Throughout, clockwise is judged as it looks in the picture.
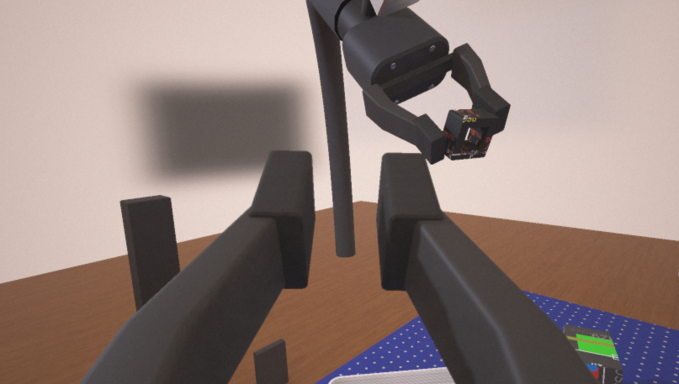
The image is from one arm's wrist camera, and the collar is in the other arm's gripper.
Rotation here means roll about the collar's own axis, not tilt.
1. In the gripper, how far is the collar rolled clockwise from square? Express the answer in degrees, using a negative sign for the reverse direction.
+24
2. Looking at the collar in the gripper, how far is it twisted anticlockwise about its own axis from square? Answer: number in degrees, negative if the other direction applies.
-24
